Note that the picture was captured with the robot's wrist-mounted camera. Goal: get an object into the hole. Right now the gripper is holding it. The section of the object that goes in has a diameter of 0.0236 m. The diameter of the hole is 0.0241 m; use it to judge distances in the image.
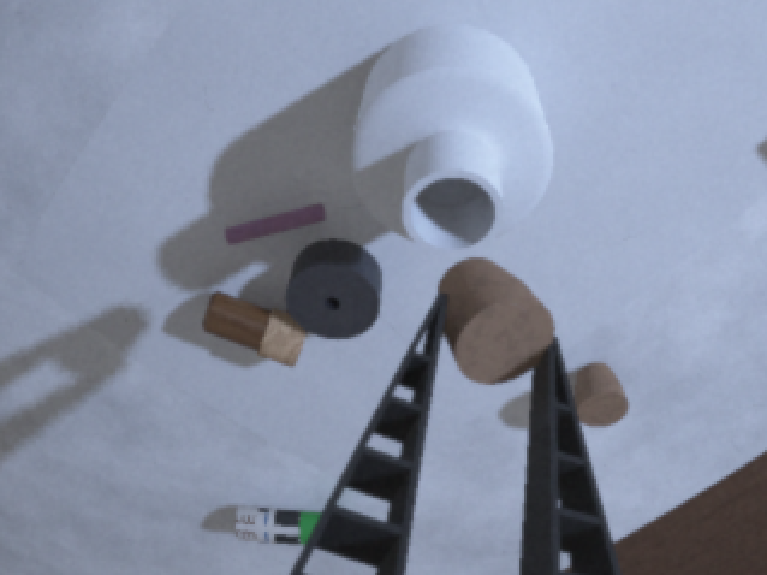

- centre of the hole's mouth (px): (453, 214)
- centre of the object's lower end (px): (470, 287)
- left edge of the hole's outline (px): (411, 216)
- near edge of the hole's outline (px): (451, 177)
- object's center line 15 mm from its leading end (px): (491, 320)
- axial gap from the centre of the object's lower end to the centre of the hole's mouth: 27 mm
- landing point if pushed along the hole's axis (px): (466, 229)
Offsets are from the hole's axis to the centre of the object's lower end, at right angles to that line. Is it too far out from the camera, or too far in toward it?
Too far out from the camera, 5 mm.
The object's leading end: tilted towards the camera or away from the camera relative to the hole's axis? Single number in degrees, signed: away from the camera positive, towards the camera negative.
+2
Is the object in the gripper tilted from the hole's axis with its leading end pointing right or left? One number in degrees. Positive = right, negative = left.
-18
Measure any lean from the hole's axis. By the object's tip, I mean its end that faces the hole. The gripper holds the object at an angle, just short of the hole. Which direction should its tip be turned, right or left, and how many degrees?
Right, 18 degrees
